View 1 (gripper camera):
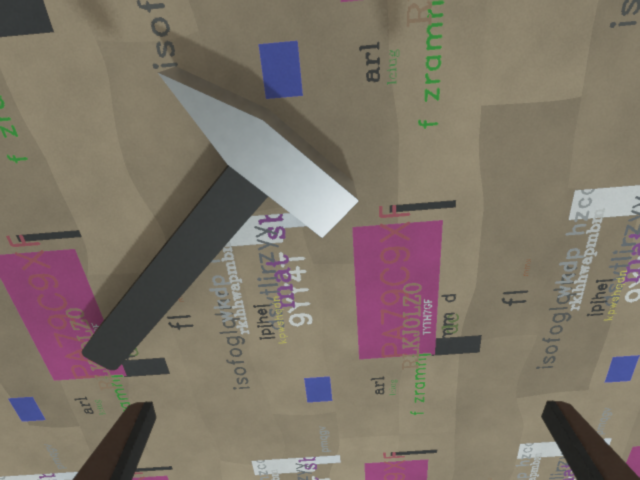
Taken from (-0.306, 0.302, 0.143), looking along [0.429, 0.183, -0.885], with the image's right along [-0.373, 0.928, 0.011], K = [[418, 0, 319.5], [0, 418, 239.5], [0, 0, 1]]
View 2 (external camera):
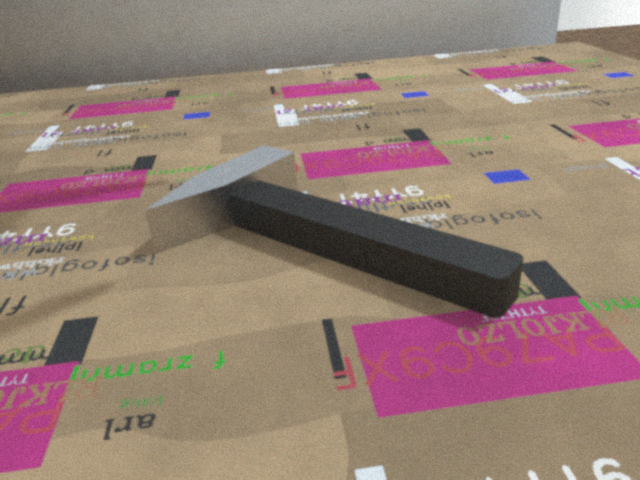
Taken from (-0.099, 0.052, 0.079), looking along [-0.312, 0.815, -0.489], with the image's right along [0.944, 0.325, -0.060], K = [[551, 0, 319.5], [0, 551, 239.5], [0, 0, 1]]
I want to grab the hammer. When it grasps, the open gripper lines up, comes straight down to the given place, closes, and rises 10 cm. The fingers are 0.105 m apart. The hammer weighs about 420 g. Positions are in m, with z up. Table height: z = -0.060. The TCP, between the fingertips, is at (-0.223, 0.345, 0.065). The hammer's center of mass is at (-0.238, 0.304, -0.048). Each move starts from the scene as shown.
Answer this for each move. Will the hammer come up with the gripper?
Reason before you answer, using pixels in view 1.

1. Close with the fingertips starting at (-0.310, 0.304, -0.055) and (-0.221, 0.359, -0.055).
Open fingertips: (322, 10) and (354, 232)
Their height above the table: 0.005 m
Way in: clear.
The fingers overlap it by 0.020 m from their tips.
They meet a corner or a slope.
That's too steep for friction to hold.
Answer: No.

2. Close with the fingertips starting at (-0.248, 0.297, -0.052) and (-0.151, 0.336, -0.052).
Open fingertips: (259, 143) and (271, 320)
Their height above the table: 0.008 m
Way in: a finger hits the hammer at (248, 152).
Answer: No.
